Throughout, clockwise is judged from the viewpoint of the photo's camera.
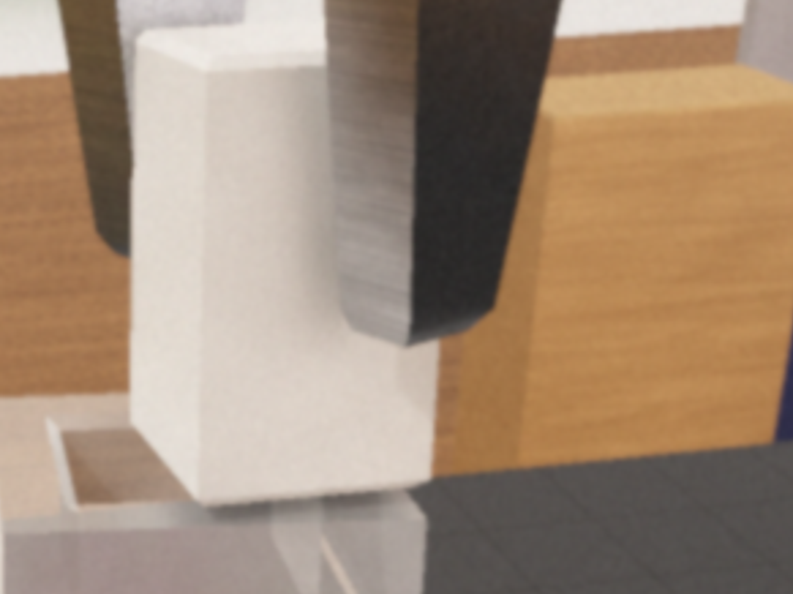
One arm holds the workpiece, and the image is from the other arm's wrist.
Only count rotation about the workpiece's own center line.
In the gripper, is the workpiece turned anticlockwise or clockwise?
clockwise
